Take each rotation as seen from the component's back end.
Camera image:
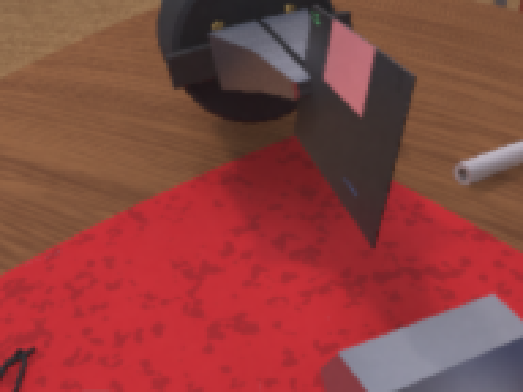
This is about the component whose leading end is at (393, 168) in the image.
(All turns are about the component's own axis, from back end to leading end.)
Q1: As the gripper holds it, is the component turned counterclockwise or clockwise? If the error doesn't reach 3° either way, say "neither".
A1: Counterclockwise
